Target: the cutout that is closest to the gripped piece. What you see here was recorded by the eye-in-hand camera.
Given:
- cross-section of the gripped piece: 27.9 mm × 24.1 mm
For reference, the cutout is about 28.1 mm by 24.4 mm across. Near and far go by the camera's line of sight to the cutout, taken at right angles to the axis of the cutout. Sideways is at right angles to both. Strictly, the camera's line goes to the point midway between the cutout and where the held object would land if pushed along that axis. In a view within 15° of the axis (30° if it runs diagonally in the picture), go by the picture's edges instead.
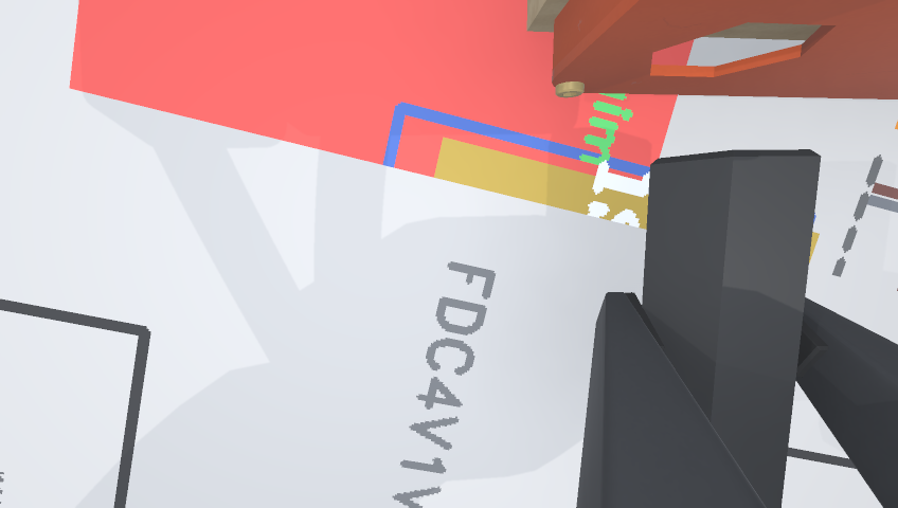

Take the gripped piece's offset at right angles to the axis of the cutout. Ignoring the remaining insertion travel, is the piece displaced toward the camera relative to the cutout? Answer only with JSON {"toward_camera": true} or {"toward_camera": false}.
{"toward_camera": false}

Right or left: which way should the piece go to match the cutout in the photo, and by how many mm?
Left, 0.9 mm
